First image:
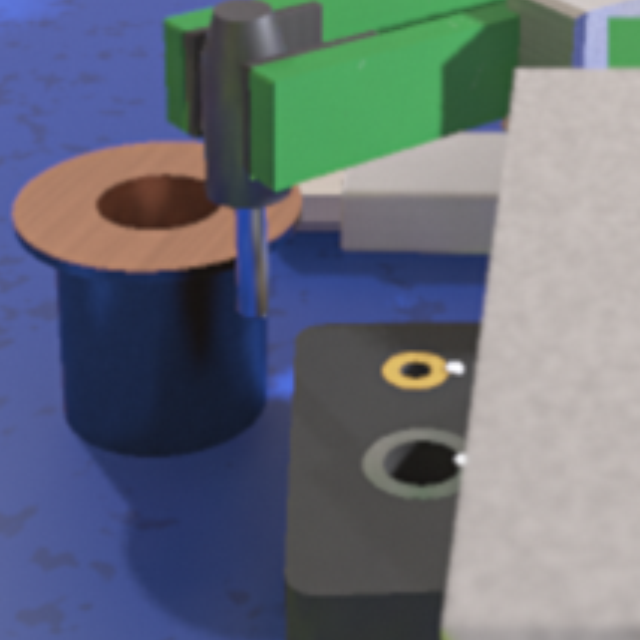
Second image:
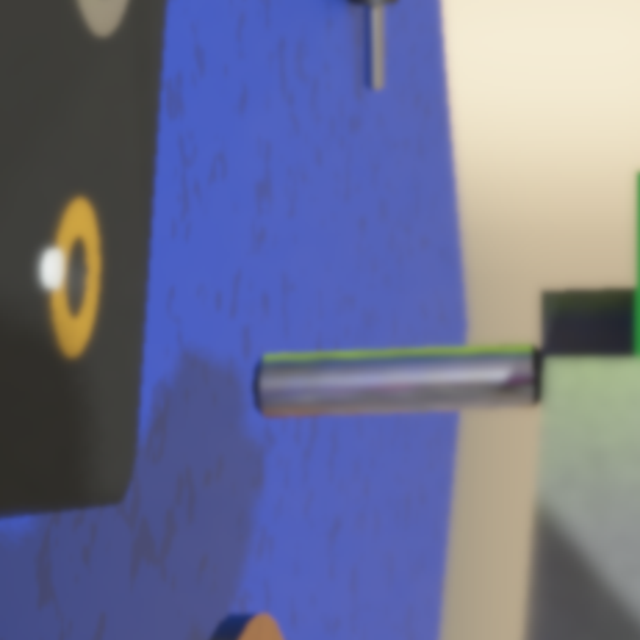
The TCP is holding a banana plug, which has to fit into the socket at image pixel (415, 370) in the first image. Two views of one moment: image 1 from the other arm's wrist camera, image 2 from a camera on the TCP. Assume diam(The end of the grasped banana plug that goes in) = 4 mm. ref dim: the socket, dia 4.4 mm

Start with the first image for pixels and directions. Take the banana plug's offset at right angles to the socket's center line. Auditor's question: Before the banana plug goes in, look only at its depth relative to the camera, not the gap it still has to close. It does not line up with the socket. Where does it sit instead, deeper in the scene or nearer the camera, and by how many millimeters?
Deeper in the scene, 5 mm
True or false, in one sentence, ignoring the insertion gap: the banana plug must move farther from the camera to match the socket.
False, it must not move farther from the camera.
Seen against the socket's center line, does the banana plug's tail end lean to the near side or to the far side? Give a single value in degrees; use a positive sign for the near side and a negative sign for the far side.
2
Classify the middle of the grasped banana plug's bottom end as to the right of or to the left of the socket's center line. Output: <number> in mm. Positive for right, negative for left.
-20
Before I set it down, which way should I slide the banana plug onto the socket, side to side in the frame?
Right
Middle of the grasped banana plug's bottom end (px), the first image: (254, 312)
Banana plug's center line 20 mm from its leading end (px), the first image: (248, 174)
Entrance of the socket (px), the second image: (76, 277)
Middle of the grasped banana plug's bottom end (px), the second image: (256, 385)
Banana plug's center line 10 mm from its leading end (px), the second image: (416, 379)
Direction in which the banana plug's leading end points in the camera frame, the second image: [-1.00, 0.03, -0.03]
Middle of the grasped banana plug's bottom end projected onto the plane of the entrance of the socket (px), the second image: (161, 385)
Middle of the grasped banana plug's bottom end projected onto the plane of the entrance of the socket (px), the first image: (254, 352)
